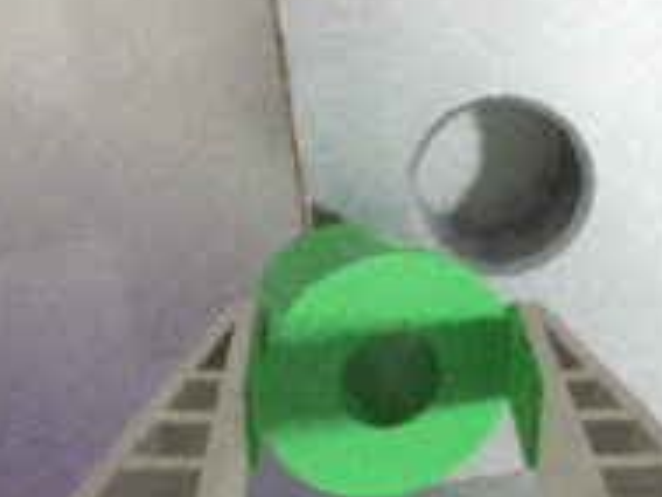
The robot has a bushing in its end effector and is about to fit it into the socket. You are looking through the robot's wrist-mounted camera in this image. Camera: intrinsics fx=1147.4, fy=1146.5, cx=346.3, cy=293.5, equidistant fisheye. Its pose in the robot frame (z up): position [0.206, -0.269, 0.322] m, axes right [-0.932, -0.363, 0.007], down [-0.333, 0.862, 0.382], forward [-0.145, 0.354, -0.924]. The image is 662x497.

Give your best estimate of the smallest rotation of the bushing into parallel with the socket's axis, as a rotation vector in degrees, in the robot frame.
[-6, 14, 0]

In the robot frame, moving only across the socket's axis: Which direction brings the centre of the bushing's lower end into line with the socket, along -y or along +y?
-y

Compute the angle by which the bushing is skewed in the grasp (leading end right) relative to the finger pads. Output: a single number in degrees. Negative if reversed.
-16

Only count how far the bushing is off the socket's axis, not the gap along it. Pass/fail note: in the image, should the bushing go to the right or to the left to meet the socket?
To the right

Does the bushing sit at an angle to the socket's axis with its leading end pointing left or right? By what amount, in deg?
15° left

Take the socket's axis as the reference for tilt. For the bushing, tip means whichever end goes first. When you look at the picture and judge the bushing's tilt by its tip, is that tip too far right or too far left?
The tip is too far left.

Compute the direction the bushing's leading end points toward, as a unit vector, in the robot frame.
[0.25, 0.10, -0.96]

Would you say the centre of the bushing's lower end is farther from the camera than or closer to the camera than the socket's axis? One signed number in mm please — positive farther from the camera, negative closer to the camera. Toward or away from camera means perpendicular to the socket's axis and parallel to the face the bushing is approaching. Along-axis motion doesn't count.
12

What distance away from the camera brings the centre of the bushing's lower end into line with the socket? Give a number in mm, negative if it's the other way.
-12
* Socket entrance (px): [501, 188]
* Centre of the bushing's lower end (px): [338, 306]
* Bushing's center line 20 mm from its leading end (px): [369, 350]
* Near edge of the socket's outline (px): [487, 107]
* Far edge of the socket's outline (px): [514, 266]
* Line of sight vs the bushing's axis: 27°
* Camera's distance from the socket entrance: 22.3 cm
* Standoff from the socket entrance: 14 mm
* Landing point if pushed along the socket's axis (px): [338, 278]
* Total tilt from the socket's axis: 15°
